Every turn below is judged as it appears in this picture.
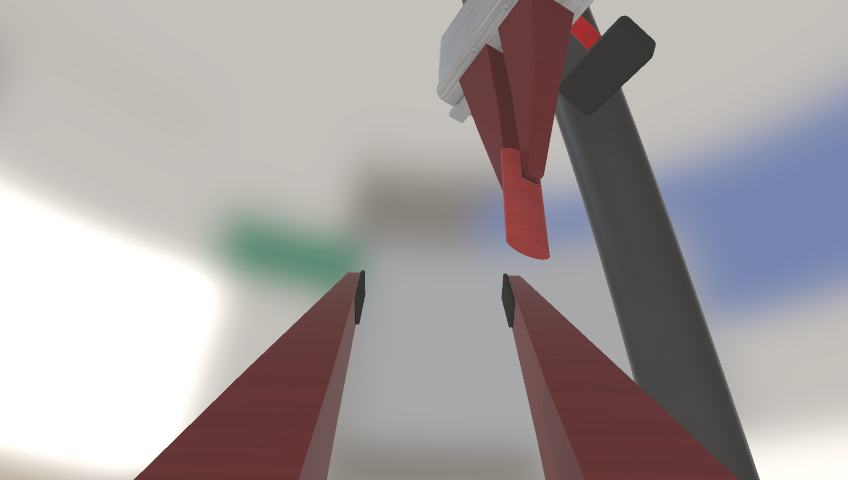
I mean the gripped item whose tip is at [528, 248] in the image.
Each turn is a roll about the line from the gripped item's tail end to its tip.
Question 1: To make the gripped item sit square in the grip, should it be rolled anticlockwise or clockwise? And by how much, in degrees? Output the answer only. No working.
anticlockwise, 4°
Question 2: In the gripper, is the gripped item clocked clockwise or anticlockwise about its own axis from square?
clockwise
